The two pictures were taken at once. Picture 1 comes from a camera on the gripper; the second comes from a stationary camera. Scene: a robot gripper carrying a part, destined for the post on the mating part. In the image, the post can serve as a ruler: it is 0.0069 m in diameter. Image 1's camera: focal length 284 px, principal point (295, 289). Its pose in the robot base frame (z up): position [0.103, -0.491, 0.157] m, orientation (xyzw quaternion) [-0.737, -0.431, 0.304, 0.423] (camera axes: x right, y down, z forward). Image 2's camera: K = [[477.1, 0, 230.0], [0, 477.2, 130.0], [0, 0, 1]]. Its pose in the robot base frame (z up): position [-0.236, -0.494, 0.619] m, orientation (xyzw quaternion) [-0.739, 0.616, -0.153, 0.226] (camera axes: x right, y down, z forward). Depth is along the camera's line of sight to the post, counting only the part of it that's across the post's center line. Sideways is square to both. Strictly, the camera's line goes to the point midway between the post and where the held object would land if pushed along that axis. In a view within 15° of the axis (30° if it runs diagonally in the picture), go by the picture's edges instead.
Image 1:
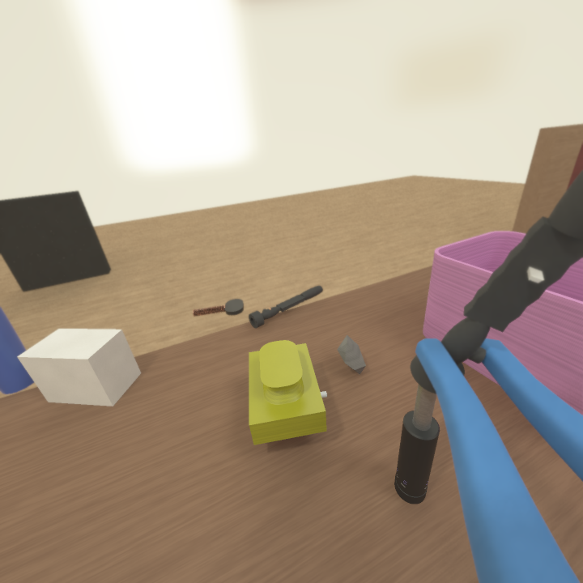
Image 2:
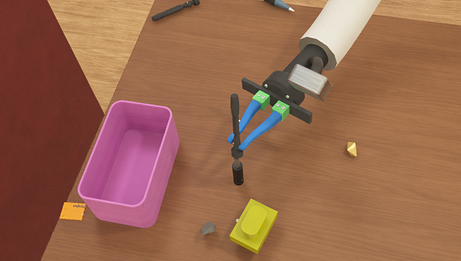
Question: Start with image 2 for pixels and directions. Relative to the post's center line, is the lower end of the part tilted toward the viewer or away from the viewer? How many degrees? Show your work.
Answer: Lower end at (237, 154)
50 mm back along its center line: (235, 123)
If it were straight, that would be at (235, 134)
The difference has a component of 12.7 px away from the viewer
At about 0.7 px/mm, that's 12.7 / 0.7 = 18.1 mm
Its back end leans asin(18.1 / 50) = 21° that way, so its lower end points toward the viewer
=> toward, 21 degrees
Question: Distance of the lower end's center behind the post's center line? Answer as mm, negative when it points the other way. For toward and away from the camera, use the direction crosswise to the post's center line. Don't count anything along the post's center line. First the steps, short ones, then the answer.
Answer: Image 2: lower end at (237, 154), post at (236, 157)
Image 1: lower end at (430, 374), post at (428, 381)
Let g be the gap along the axis, d the offset away from image 2's camera, and s the offset to the right in image 2
s ≈ 1.4 mm
In image 2 it looks 3.0 mm out along the axis: 0.48 g + 0.88 d = 3.0
In image 1 it looks 2.6 mm out along the axis: 0.73 g - 0.23 d - 0.64 s = 2.6
Solving: g = 5.0 mm, d = 0.7 mm
=> 0.7
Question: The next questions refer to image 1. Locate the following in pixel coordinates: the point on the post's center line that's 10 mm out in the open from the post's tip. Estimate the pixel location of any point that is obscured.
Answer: (432, 361)
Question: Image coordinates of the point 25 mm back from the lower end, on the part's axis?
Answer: (469, 333)
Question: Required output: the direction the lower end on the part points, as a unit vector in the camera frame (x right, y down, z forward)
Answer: [-0.14, 0.71, 0.69]
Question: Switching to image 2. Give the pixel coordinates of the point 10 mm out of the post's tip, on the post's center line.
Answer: (236, 153)
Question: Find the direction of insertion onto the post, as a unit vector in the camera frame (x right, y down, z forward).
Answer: [0.05, 0.52, 0.85]
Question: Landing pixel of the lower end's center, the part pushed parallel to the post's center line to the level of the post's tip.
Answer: (237, 156)
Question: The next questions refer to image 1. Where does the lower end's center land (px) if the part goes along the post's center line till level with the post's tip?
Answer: (428, 384)
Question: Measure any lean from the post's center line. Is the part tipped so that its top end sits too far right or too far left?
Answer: right
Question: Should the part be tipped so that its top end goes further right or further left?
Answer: left
